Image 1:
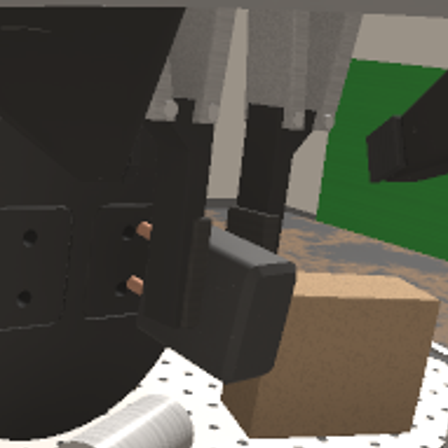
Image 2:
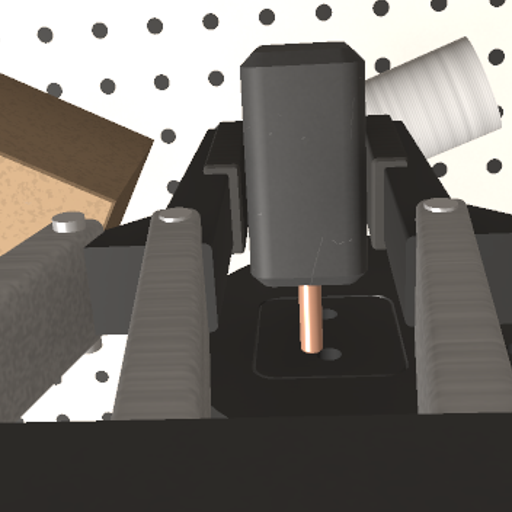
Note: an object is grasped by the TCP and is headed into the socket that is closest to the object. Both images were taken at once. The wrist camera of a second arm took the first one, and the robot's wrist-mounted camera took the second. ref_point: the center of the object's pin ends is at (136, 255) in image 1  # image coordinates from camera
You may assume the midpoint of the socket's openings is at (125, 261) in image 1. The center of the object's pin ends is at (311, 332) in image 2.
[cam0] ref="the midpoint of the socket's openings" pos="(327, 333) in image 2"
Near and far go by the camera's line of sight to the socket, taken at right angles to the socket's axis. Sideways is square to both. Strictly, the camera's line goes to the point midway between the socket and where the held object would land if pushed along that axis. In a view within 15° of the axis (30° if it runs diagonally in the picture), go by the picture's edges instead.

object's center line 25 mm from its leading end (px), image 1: (186, 283)
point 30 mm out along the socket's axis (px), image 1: (187, 287)
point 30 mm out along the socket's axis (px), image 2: (323, 198)
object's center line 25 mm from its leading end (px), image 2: (307, 216)
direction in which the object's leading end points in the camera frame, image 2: [0.05, 0.96, 0.28]
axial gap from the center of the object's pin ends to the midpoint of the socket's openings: 1 mm
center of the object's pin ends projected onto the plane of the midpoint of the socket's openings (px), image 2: (311, 338)
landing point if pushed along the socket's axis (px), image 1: (133, 254)
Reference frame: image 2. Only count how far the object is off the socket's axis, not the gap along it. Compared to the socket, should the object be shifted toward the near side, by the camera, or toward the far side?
Toward the far side, 2 mm.
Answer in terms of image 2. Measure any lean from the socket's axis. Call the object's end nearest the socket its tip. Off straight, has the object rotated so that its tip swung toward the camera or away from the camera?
Toward the camera
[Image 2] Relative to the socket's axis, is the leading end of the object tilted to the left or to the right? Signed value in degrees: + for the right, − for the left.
0
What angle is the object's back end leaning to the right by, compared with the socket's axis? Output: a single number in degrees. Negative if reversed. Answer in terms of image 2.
0
